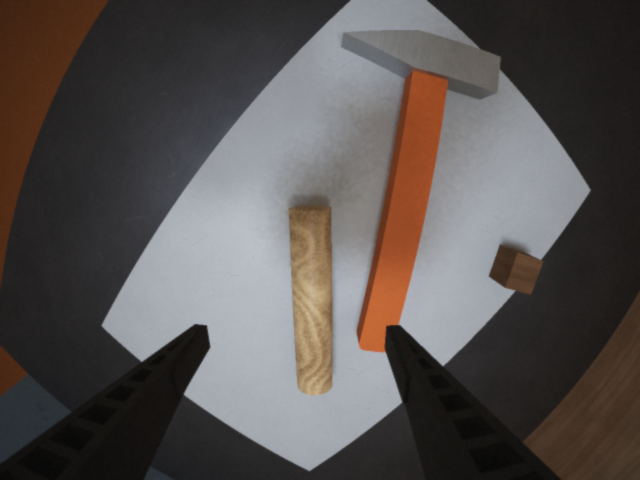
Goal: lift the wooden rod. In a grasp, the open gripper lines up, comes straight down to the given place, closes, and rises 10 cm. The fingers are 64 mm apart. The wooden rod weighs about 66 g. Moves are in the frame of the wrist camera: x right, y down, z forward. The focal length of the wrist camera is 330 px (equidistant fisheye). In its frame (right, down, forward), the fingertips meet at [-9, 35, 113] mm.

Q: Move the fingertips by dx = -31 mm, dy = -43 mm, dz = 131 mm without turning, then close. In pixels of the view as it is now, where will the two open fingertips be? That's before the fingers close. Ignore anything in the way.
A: [226, 229] and [309, 228]

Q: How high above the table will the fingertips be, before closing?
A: 9 mm

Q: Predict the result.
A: A finger hits the wooden rod on the way in.

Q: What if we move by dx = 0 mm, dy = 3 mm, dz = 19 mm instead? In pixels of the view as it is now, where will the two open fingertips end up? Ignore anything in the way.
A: [223, 329] and [376, 330]

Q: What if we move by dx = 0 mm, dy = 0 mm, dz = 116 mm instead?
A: [262, 290] and [353, 289]
